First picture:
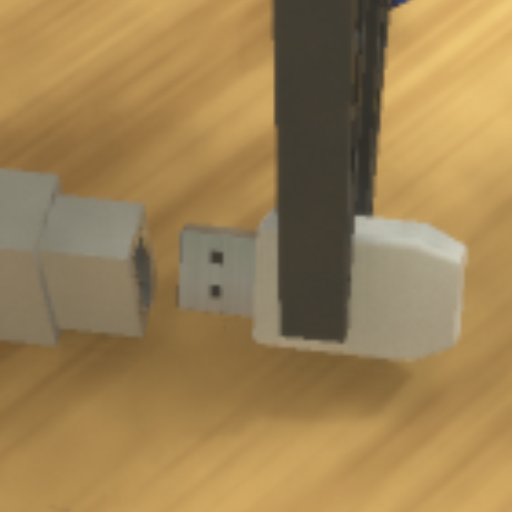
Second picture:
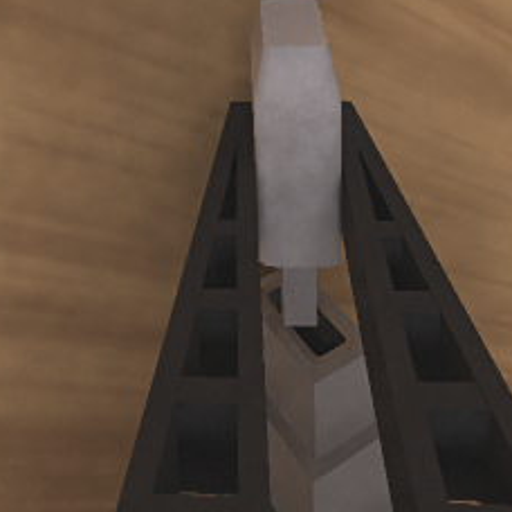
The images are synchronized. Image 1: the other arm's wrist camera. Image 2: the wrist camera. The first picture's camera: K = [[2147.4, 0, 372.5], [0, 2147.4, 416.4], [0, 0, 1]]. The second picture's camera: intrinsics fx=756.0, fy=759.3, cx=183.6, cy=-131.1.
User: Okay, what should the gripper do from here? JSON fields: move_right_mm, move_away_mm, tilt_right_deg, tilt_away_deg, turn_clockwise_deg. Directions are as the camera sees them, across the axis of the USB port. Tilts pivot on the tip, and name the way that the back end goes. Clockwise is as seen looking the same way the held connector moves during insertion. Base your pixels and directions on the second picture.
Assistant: {"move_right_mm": 1.0, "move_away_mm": 1.2, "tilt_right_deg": 0, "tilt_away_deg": 0, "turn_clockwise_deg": -32}
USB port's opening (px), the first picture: (143, 271)
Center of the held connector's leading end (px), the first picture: (182, 265)
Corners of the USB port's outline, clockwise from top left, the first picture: (141, 229), (152, 285), (144, 312), (133, 257)
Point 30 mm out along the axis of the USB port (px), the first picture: (344, 294)
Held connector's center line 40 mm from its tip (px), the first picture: (452, 296)
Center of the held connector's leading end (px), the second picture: (296, 291)
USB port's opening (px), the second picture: (304, 316)
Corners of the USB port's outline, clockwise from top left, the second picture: (263, 294), (292, 279), (348, 341), (317, 358)
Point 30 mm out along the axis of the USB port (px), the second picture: (301, 131)
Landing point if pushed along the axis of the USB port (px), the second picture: (297, 323)
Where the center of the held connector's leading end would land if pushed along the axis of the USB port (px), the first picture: (145, 261)
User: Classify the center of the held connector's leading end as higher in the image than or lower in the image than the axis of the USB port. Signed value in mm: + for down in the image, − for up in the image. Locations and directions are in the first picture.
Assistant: -1.5
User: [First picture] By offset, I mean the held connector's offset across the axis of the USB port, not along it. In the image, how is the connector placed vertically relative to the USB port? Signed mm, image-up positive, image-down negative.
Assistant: +1.5 mm
